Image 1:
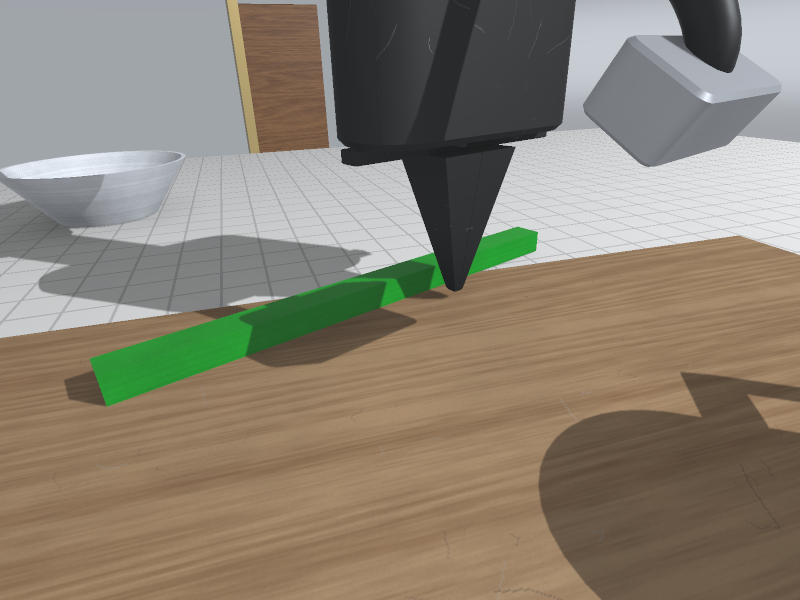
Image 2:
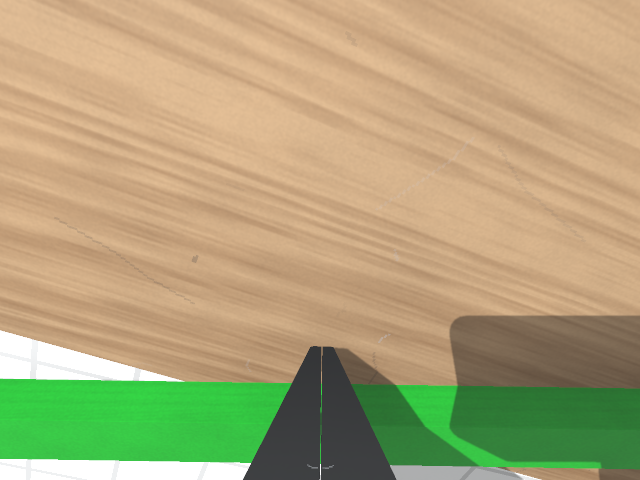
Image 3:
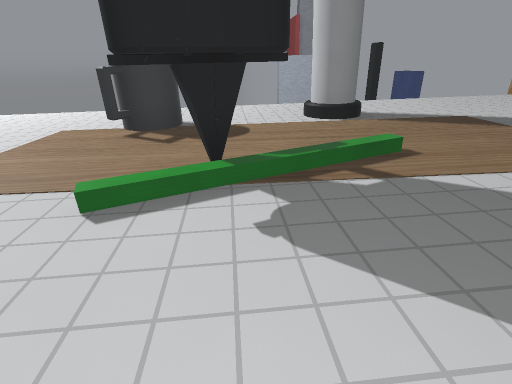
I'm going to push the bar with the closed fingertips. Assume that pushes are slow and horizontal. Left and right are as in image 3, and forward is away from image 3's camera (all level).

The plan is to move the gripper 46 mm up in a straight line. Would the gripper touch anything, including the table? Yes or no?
No
